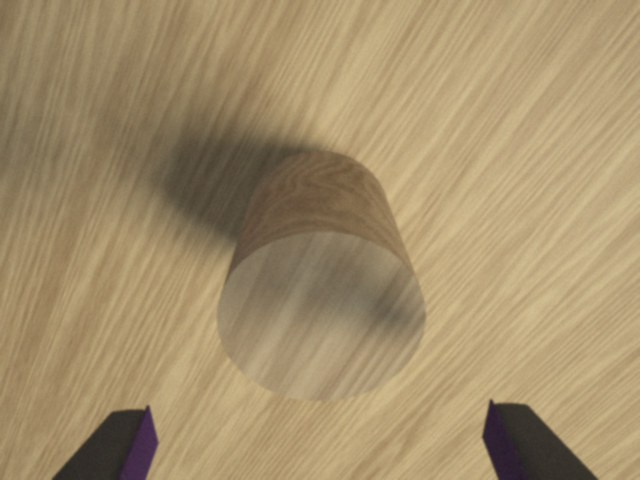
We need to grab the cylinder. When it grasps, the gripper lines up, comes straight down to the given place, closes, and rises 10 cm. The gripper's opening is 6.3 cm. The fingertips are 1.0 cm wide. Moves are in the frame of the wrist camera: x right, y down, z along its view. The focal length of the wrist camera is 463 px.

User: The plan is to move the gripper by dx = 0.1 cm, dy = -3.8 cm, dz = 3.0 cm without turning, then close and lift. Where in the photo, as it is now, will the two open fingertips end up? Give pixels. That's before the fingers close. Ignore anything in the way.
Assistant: (202, 227) and (448, 224)

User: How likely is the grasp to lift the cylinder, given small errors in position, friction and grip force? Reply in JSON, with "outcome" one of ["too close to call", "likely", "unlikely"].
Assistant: {"outcome": "too close to call"}

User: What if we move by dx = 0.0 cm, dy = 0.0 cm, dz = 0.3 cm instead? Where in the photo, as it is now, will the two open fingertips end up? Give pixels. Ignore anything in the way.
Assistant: (159, 418) and (480, 412)

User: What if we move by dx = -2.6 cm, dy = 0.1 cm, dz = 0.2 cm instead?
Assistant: (22, 423) and (346, 417)
